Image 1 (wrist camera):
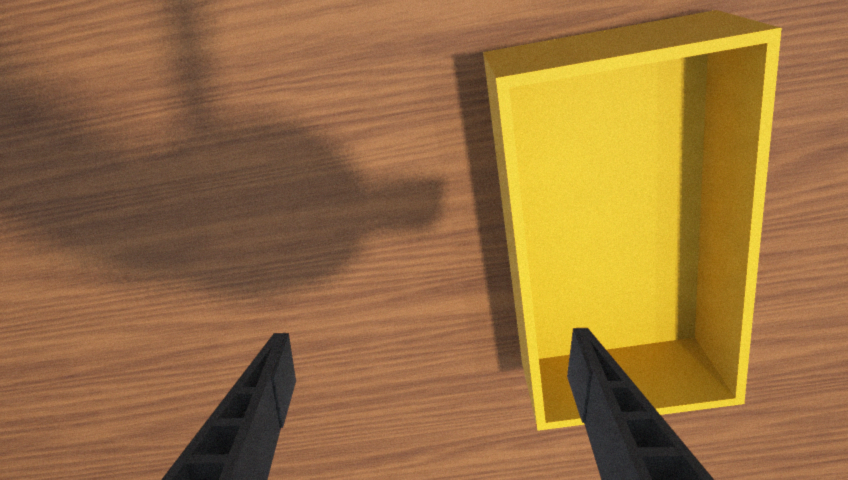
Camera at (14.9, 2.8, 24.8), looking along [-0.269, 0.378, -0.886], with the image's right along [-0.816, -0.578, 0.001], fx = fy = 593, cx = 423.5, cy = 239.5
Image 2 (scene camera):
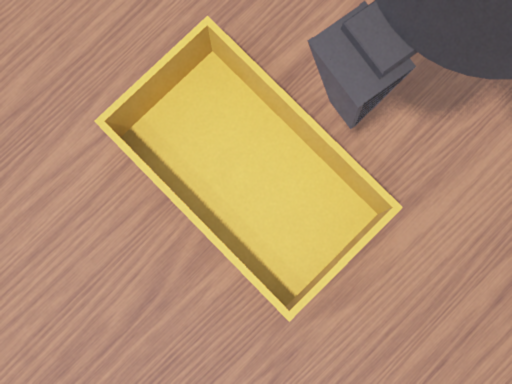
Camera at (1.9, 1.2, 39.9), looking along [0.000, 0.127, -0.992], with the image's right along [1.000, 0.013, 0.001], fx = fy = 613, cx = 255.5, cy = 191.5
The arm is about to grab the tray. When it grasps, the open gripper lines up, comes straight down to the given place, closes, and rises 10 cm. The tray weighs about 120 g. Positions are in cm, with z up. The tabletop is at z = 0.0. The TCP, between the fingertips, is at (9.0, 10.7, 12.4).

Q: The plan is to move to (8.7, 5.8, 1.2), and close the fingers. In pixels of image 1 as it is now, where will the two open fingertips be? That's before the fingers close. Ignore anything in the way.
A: (413, 103) and (596, 99)

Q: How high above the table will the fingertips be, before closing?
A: 1.2 cm

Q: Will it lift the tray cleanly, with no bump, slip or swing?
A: Yes.

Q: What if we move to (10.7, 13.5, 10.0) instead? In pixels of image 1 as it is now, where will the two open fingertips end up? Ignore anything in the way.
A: (214, 342) and (451, 338)

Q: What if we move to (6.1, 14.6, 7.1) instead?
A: (337, 369) and (529, 365)

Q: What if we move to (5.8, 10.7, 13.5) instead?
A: (392, 441) and (672, 437)

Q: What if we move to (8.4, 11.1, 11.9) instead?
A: (310, 364) and (574, 359)
